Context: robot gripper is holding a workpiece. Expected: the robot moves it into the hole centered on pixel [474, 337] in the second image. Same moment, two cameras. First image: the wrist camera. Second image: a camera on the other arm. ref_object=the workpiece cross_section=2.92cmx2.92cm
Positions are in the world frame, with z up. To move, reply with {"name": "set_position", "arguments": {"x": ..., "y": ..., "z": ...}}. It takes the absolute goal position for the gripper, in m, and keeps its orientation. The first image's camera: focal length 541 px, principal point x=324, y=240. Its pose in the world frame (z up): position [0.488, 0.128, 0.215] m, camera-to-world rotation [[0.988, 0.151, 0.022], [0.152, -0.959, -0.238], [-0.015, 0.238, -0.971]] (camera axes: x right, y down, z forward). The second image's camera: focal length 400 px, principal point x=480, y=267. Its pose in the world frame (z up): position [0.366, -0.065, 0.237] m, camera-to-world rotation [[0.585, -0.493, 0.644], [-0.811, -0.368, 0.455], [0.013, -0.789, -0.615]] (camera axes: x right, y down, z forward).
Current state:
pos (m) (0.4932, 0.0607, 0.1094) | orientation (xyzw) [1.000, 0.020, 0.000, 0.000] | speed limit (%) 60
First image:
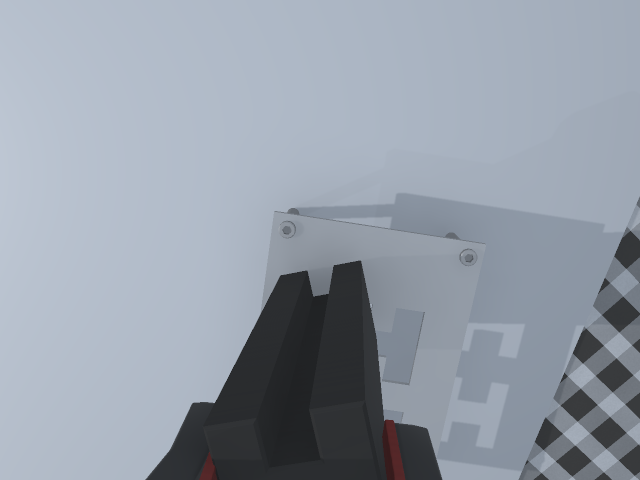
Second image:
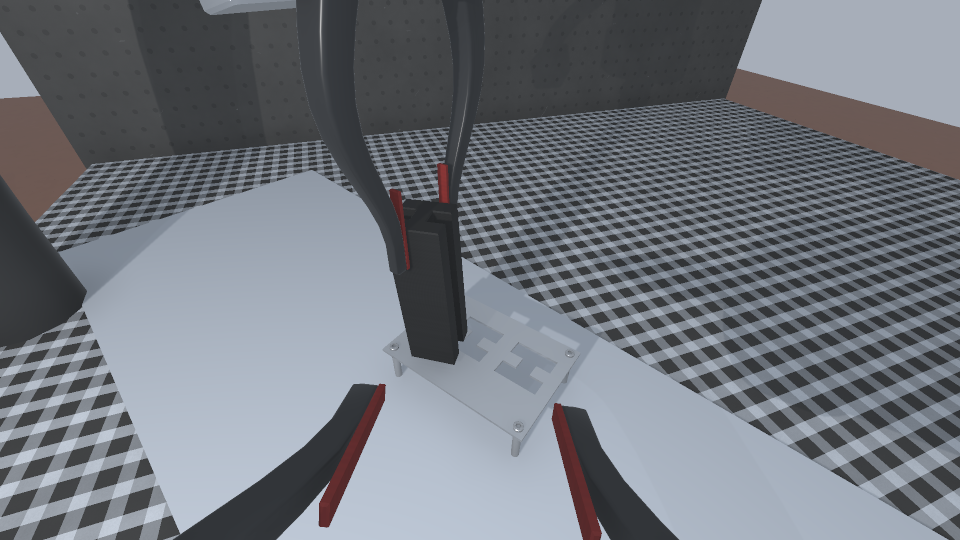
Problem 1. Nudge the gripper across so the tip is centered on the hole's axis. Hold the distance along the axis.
{"name": "set_position", "arguments": {"x": 0.5135, "y": 0.0476, "z": 0.1094}}

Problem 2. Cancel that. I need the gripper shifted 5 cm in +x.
{"name": "set_position", "arguments": {"x": 0.5432, "y": 0.0607, "z": 0.1094}}
